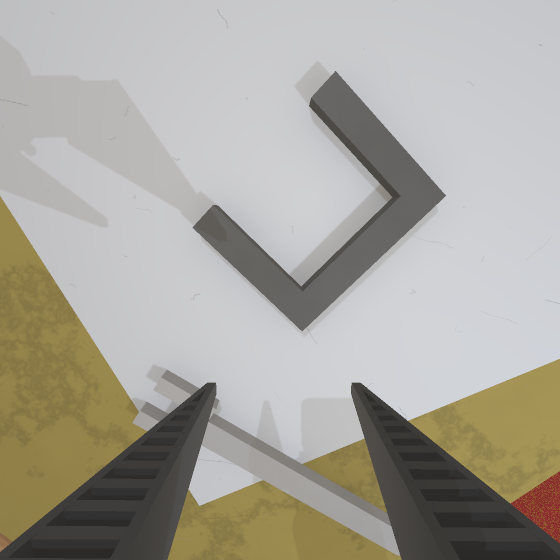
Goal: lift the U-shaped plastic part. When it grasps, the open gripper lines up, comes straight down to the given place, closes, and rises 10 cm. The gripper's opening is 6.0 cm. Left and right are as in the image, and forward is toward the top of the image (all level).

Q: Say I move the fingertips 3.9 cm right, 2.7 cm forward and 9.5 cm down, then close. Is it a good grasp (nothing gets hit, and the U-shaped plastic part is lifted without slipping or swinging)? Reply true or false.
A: false

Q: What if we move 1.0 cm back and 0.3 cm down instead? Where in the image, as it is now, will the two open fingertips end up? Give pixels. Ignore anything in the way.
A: (218, 404) and (348, 404)

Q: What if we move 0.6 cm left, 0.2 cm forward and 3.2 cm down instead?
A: (217, 353) and (327, 353)

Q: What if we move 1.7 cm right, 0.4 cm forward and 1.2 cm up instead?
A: (250, 394) and (398, 394)

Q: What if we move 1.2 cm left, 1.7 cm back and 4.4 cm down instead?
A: (212, 374) and (314, 374)

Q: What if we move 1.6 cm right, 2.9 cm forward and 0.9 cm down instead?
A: (252, 319) and (384, 318)

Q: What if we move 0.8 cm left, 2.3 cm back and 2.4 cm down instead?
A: (212, 402) and (325, 402)

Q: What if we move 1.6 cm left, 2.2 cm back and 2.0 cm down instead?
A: (195, 405) and (310, 405)
